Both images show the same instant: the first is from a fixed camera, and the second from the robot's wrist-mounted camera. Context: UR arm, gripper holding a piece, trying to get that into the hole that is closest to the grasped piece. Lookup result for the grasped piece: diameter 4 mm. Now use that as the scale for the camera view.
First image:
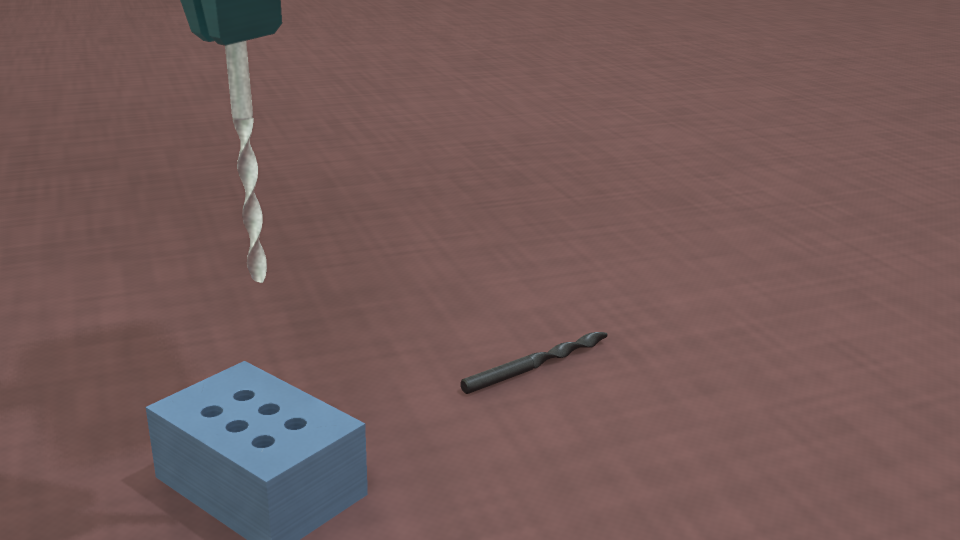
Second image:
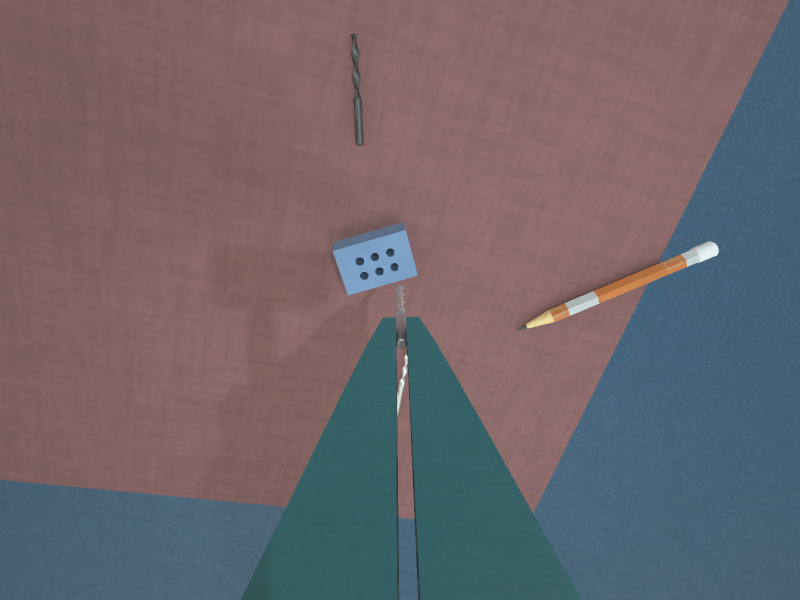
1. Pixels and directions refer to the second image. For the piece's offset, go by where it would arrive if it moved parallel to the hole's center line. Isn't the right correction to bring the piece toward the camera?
No

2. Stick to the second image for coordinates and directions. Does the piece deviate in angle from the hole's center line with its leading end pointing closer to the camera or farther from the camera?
farther

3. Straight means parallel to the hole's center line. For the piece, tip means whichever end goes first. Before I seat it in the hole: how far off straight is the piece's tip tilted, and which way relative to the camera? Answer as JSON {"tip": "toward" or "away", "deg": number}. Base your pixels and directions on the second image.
{"tip": "away", "deg": 2.2}

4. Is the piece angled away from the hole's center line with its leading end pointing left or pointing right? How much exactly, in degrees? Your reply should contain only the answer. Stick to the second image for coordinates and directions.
right, 4.3 degrees
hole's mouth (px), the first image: (263, 441)
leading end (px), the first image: (258, 279)
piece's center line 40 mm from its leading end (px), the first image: (239, 84)
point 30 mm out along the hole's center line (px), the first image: (252, 321)
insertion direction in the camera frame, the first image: [-0.02, 0.91, 0.42]
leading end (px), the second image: (400, 287)
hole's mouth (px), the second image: (394, 267)
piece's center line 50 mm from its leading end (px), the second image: (401, 331)
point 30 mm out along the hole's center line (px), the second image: (399, 285)
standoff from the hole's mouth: 39 mm
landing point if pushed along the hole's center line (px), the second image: (394, 263)
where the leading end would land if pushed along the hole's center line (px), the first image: (271, 437)

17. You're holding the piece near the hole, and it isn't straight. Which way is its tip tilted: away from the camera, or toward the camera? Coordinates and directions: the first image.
toward

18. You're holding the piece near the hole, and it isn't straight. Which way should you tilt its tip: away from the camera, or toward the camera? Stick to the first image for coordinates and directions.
away
